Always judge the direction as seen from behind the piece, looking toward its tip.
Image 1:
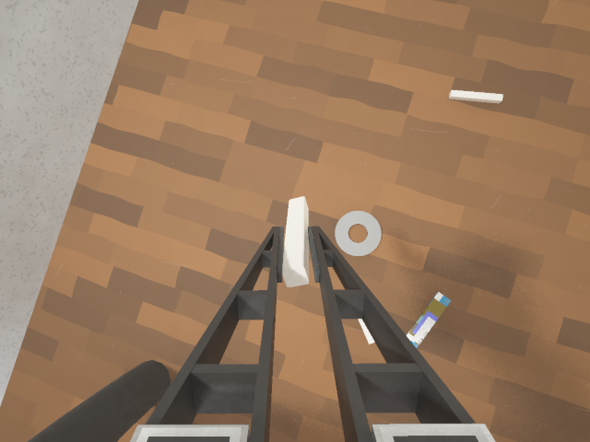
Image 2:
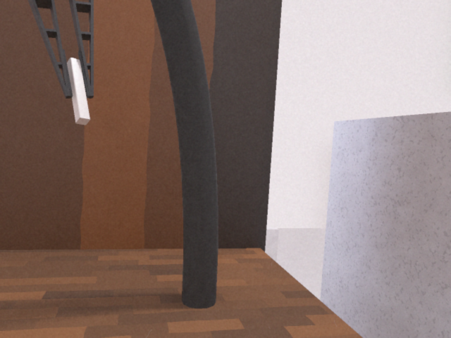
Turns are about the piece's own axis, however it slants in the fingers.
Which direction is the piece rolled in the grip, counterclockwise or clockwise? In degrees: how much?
Counterclockwise, 16°
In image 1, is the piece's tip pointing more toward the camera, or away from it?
Away
